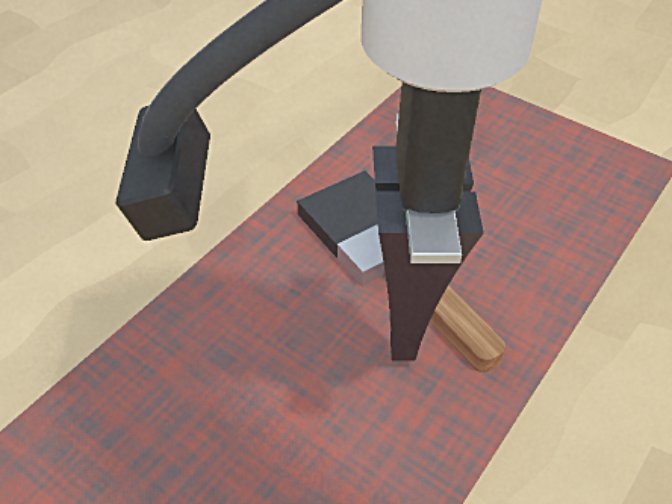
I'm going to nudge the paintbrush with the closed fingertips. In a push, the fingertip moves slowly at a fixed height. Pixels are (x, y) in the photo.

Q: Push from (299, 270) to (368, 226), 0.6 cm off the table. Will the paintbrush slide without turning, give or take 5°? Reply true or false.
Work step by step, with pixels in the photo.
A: In the photo, it goes mostly right.
The center of mass is at (390, 252).
The push's line passes above the center of mass.
Pushing right, above the center of mass, turns it clockwise.
Answer: false
